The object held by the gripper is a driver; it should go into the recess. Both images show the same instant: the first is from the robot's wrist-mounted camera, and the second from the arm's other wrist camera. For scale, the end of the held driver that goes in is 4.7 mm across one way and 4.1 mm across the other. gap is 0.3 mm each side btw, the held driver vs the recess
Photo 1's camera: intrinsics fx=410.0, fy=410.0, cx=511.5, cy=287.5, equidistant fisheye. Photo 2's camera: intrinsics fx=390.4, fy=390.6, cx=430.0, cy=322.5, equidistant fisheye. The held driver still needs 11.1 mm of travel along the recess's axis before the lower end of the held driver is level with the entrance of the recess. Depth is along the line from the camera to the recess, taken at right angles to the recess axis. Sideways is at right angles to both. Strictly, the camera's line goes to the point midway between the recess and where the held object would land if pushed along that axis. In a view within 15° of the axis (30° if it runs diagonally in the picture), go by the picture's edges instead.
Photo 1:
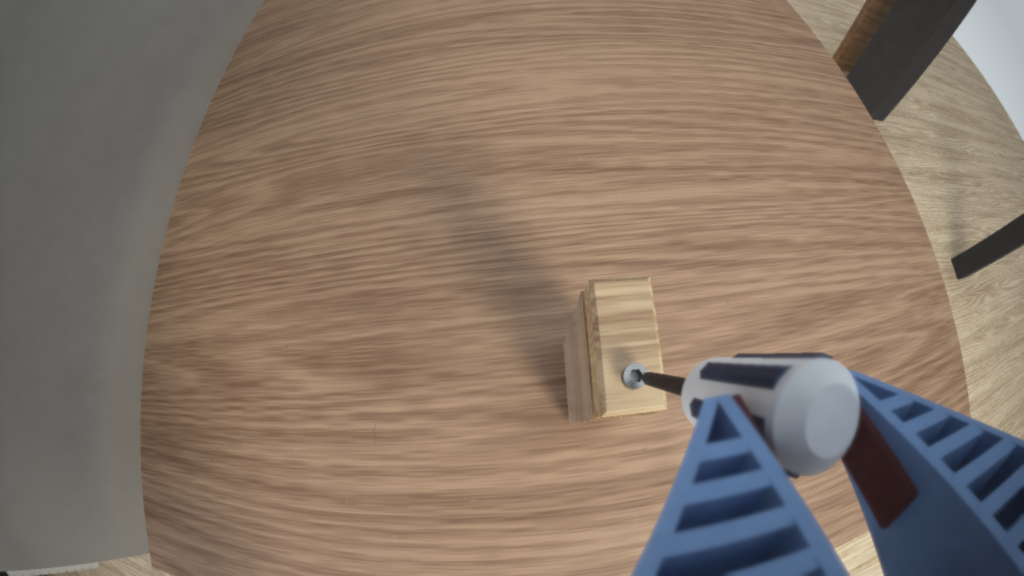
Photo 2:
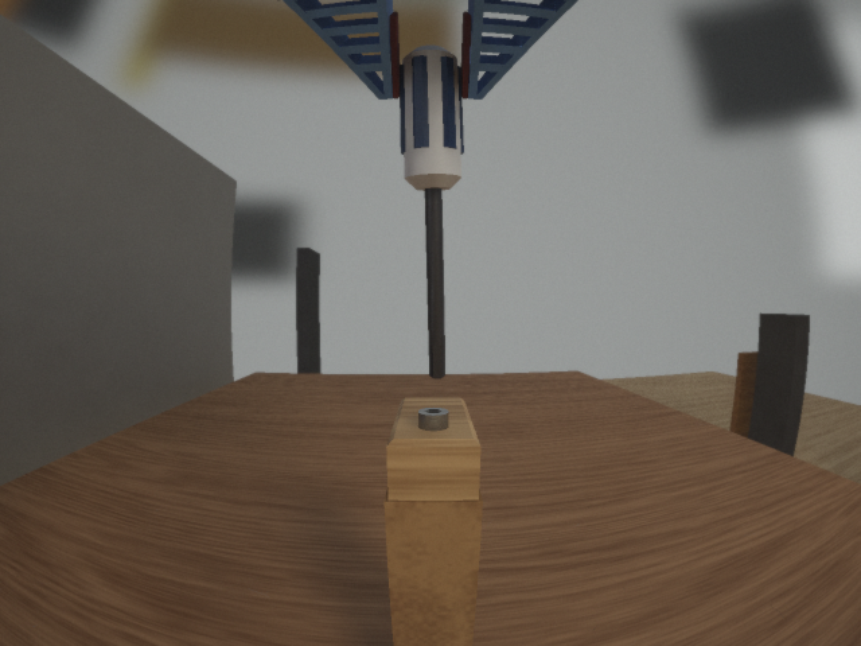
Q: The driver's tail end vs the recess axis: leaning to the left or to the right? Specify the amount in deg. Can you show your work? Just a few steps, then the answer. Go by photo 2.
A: Leading end at (437, 376)
50 mm back along its center line: (433, 198)
If it were straight, that would be at (437, 204)
The difference has a component of 3.9 px to the left
At about 3.58 px/mm, that's 3.9 / 3.58 = 1.1 mm
Its tail end leans asin(1.1 / 50) = 1° that way, so its leading end points to the right
So: 1 degree left

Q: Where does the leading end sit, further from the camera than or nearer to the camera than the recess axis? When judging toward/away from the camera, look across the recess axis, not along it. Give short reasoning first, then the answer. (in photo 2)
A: Photo 2: leading end at (437, 376), recess at (433, 411)
Photo 1: leading end at (647, 378), recess at (636, 375)
Let g be the gap along the axis, d the offset away from photo 2's camera, and s the offset to the right in photo 2
s ≈ 1.1 mm
In photo 2 it looks 10.1 mm out along the axis: 0.96 g + 0.26 d = 10.1
In photo 1 it looks 2.6 mm across the axis (down is positive): -0.93 d + 0.38 s = 2.6
Solving: g = 11.2 mm, d = -2.3 mm
So: Nearer

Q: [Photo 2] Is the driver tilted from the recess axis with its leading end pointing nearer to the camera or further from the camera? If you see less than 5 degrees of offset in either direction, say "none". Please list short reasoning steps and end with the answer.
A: If it were straight, the driver would be seen about 80° from end-on
It's seen about 69° from end-on
Its tail end leans 80 - 69 = 11° nearer to the camera, so its leading end points further from the camera
So: Further

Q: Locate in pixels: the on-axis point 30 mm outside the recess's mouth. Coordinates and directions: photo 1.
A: (660, 362)

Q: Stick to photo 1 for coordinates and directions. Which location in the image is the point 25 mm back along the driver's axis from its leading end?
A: (670, 383)

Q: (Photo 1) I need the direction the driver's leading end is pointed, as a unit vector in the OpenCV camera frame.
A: [0.07, 0.15, 0.99]

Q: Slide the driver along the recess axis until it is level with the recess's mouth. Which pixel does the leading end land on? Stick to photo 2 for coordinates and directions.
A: (437, 413)

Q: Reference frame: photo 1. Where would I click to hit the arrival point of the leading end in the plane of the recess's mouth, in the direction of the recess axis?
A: (639, 381)
